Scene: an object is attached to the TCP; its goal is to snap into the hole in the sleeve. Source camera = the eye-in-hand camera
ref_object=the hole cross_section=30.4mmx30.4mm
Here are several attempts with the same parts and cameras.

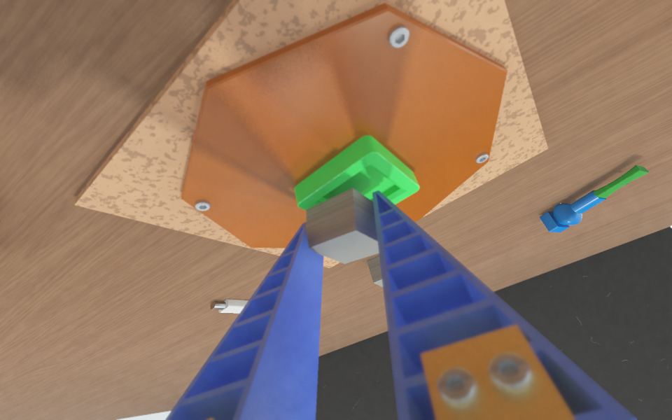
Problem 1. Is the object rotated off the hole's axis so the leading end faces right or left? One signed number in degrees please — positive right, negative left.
+11.5
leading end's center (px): [347, 210]
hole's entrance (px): [361, 197]
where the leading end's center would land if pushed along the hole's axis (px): [345, 202]
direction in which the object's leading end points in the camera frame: [-0.04, -0.87, 0.49]

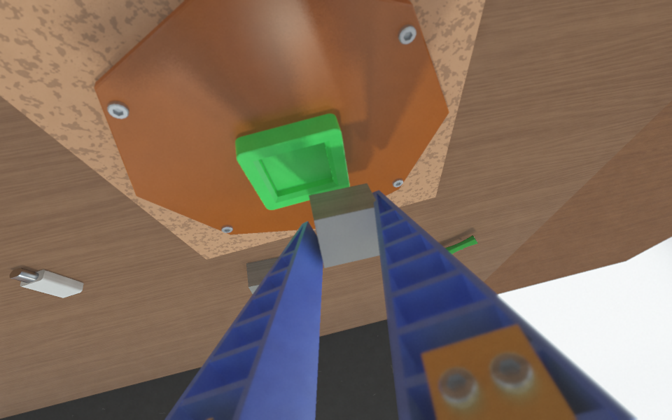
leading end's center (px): [341, 213]
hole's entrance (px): [299, 174]
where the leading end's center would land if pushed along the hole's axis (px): [333, 184]
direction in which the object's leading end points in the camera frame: [-0.18, -0.55, 0.81]

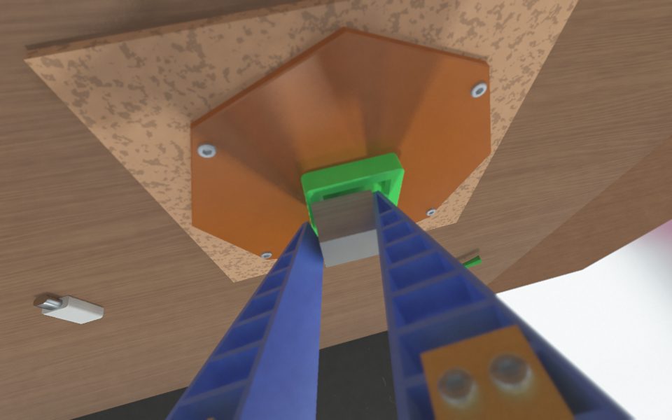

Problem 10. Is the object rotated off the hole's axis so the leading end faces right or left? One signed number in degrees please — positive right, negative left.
+1.8
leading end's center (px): [342, 212]
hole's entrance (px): [355, 207]
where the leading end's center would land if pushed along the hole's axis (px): [341, 208]
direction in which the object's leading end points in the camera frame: [-0.23, -0.82, 0.52]

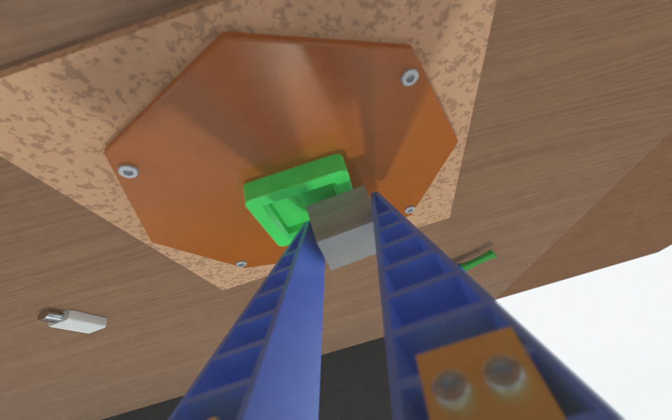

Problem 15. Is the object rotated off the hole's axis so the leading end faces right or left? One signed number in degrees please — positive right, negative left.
-2.7
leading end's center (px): [340, 212]
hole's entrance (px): [309, 213]
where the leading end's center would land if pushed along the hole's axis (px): [339, 209]
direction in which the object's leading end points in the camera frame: [-0.28, -0.75, 0.60]

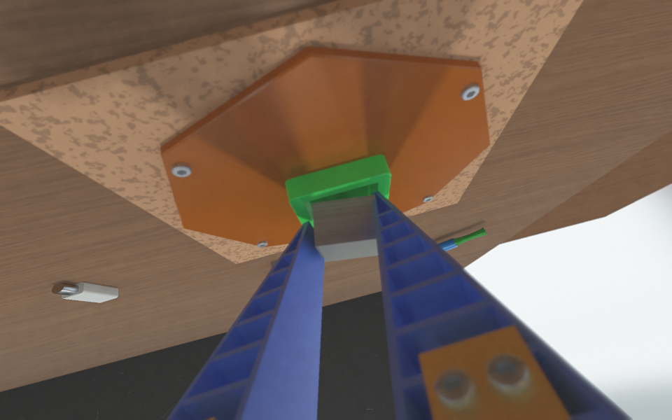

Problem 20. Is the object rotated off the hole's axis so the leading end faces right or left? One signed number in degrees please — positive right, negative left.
+8.8
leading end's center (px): [345, 210]
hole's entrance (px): [344, 207]
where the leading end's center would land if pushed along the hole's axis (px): [344, 205]
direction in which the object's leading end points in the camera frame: [-0.10, -0.92, 0.39]

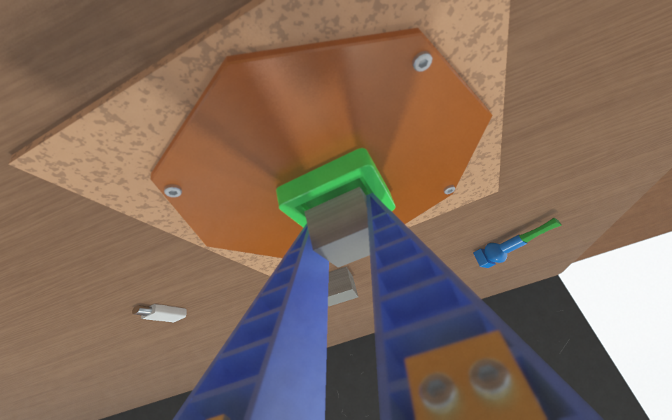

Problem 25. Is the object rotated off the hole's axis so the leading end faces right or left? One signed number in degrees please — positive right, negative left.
0.0
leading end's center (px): [343, 211]
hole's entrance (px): [341, 208]
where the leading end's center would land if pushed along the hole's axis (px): [341, 208]
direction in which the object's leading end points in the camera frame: [-0.23, -0.82, 0.52]

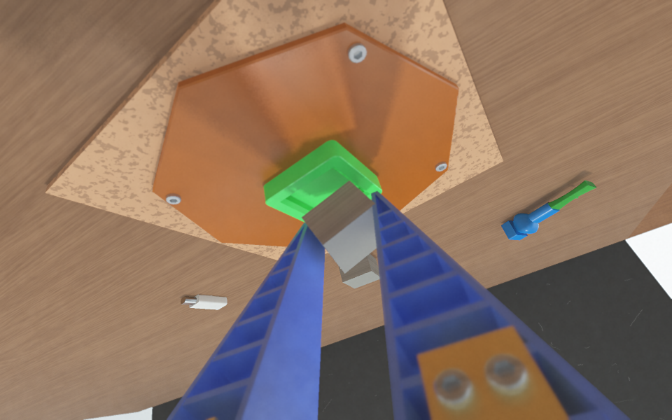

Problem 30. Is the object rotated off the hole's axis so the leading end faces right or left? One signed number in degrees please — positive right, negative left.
-20.7
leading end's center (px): [335, 215]
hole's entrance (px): [326, 197]
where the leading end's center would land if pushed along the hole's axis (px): [329, 193]
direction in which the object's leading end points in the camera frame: [-0.52, -0.55, 0.65]

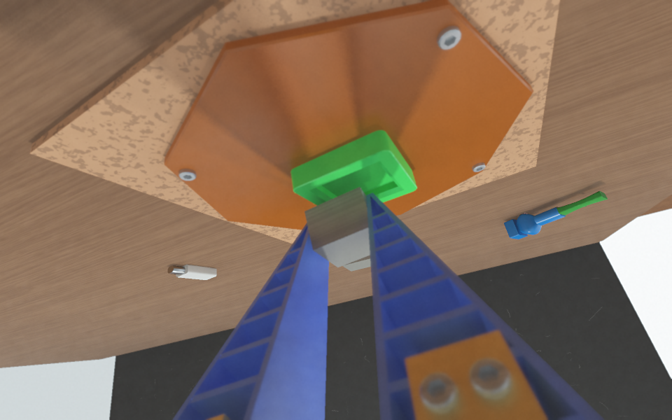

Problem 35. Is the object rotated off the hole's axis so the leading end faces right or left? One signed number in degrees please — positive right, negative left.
-4.8
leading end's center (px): [342, 211]
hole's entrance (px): [359, 190]
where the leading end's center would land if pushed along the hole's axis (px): [340, 201]
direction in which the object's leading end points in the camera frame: [-0.23, -0.82, 0.52]
